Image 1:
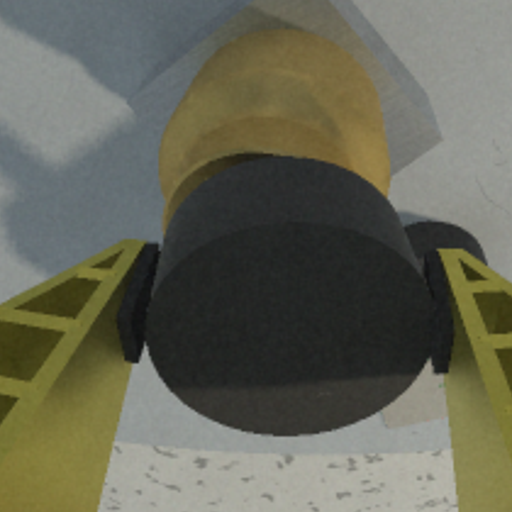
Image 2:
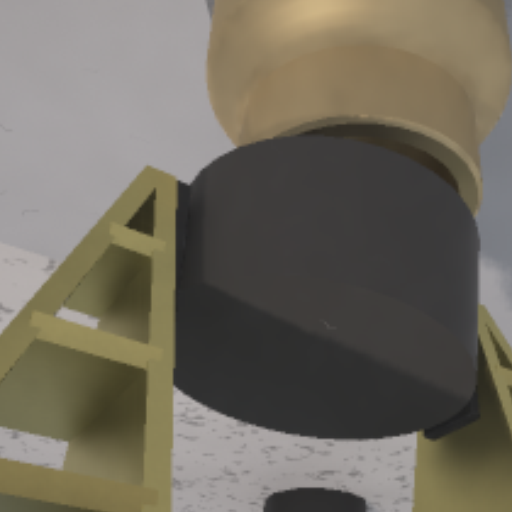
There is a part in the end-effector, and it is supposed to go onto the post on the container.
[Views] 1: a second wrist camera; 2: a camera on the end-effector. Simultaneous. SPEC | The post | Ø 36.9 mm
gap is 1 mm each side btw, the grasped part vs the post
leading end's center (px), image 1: (285, 265)
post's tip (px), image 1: (260, 238)
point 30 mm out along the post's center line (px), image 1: (239, 349)
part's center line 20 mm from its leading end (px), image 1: (292, 340)
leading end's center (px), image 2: (328, 242)
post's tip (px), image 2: (358, 206)
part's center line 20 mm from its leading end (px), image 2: (308, 366)
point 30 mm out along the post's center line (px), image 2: (358, 391)
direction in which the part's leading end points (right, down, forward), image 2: [0.13, -0.82, 0.55]
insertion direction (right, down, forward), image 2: [0.03, -0.86, 0.52]
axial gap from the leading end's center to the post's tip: 8.5 mm
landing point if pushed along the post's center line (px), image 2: (329, 194)
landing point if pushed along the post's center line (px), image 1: (288, 238)
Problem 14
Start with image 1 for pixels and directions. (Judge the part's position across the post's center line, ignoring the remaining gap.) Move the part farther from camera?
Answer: Yes
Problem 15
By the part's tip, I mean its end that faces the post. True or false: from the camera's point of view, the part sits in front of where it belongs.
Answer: True
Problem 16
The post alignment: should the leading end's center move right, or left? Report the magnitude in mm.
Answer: left, 4.9 mm
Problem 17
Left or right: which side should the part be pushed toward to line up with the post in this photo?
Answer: left
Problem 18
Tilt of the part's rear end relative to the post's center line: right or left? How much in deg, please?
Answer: right, 6°
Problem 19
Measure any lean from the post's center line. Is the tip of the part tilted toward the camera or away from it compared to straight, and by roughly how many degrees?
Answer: Away from the camera, 2°
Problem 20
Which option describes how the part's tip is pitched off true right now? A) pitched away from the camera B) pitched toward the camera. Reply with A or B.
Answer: A
